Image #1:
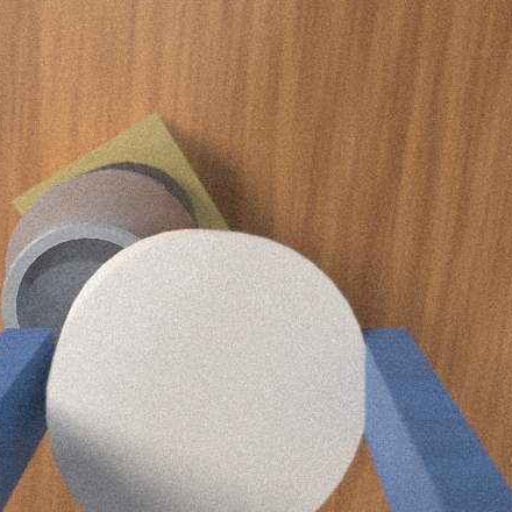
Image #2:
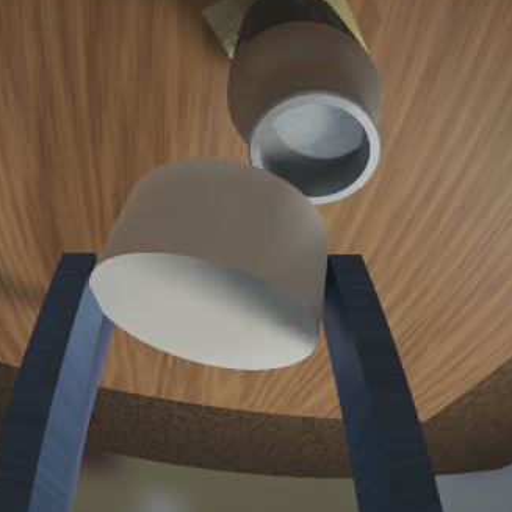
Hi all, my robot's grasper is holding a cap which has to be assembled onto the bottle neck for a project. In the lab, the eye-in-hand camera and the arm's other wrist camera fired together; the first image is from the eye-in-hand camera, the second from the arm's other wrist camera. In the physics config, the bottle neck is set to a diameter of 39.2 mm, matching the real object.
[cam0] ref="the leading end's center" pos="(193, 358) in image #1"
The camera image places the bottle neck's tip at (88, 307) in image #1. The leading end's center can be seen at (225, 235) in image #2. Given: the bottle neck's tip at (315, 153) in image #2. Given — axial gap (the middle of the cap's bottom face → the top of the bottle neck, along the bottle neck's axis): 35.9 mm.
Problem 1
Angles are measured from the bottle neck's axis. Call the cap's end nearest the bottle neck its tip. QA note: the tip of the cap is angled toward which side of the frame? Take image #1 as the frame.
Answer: Left
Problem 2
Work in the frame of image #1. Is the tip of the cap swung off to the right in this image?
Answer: No.
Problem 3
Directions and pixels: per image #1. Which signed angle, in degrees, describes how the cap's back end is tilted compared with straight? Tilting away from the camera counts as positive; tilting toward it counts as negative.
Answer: -9.2°
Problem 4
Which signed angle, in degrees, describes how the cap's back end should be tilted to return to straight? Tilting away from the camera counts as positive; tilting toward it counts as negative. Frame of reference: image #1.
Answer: +9.2°
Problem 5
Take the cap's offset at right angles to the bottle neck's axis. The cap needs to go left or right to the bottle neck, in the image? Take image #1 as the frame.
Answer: Left
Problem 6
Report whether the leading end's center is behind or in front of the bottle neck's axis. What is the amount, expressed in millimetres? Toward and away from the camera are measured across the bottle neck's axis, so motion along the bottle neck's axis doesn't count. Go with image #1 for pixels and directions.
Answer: 6 mm in front
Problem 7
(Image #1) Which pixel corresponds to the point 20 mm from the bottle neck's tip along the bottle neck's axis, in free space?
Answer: (73, 336)
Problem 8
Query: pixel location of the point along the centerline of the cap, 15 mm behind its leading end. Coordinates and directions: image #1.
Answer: (209, 382)
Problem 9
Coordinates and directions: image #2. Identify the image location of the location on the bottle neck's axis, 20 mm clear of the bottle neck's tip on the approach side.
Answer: (322, 196)
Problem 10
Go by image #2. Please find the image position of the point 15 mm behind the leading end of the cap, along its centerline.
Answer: (208, 294)
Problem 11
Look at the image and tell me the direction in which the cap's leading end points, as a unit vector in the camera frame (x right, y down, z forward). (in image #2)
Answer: [0.24, -0.80, 0.56]
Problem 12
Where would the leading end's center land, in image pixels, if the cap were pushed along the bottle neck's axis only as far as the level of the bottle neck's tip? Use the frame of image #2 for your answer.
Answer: (236, 148)
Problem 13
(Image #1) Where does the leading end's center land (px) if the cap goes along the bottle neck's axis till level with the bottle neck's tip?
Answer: (188, 301)
